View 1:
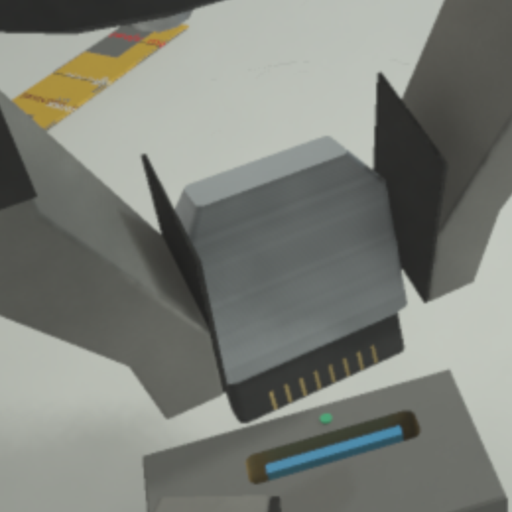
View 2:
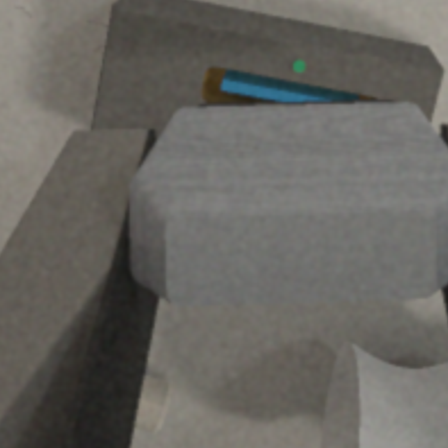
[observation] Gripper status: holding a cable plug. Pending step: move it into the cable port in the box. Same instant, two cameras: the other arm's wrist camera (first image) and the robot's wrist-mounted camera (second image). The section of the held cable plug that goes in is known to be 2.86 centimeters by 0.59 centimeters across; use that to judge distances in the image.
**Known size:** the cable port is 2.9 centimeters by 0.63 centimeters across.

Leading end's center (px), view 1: [320, 377]
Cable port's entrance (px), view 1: [333, 446]
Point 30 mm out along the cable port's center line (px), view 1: [305, 315]
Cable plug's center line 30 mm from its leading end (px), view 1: [278, 216]
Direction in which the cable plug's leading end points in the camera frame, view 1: [0.13, 0.84, 0.53]
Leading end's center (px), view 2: [297, 121]
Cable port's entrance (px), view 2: [291, 99]
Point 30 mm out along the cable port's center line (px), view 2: [290, 201]
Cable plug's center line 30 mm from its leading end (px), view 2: [300, 216]
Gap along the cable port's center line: 13.8 mm
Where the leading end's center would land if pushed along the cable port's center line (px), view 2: [296, 85]
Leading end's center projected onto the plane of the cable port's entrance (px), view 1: [332, 433]

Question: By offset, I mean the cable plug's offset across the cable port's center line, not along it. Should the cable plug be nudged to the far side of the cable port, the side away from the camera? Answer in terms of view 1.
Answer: No

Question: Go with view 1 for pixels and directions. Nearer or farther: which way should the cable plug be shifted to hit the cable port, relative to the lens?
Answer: Nearer

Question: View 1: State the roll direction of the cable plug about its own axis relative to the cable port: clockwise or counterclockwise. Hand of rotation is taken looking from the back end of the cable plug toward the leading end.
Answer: Counterclockwise

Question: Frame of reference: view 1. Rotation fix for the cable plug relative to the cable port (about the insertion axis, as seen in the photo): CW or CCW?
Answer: CW

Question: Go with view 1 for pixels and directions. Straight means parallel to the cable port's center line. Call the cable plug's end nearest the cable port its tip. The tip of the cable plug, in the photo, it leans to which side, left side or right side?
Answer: right

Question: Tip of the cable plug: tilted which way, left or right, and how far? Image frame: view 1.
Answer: 2° to the right

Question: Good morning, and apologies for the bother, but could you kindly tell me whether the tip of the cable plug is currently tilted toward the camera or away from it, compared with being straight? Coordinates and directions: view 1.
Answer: Toward

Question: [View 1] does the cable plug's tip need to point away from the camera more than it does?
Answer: yes

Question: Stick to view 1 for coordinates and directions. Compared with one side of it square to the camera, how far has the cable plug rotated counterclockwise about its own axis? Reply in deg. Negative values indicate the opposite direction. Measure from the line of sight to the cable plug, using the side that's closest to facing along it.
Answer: 14
